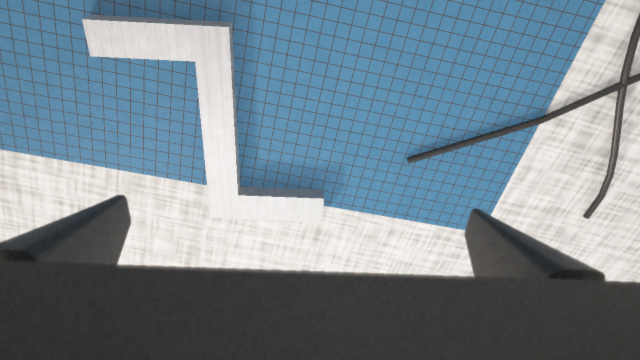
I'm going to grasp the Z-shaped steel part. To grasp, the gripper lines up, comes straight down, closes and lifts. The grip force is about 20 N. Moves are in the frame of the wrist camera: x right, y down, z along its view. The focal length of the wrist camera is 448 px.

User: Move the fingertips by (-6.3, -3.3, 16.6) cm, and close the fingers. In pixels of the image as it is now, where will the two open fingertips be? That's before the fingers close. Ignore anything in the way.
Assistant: (140, 143) and (294, 149)

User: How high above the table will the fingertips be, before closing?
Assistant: 0.4 cm

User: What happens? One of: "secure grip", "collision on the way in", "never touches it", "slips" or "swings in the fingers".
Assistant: secure grip
